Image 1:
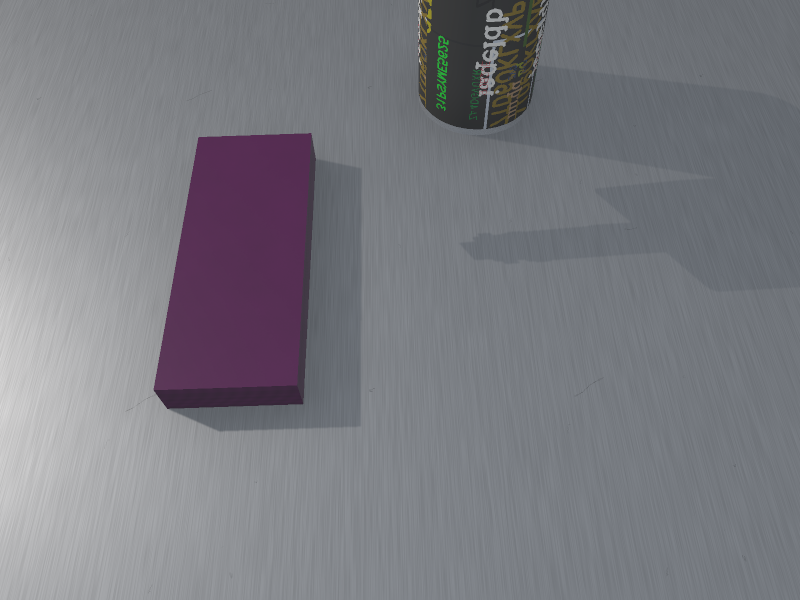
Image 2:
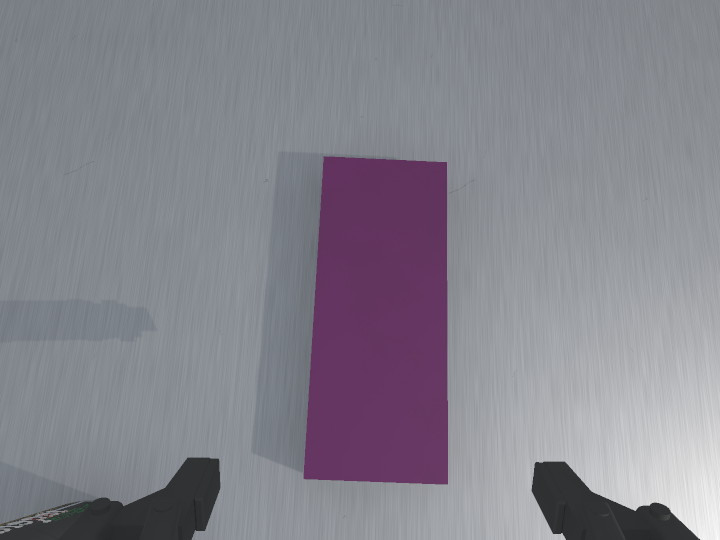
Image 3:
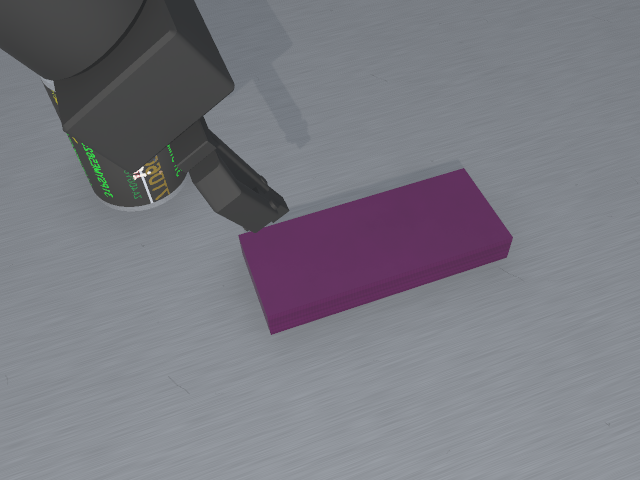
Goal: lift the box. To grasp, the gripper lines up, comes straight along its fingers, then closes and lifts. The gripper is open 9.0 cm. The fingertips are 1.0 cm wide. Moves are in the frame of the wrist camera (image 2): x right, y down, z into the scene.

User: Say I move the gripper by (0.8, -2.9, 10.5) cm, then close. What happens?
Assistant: The fingers miss it, and close on air.

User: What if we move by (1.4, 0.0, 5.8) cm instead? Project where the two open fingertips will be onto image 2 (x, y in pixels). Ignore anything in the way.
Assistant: (293, 417) and (520, 420)
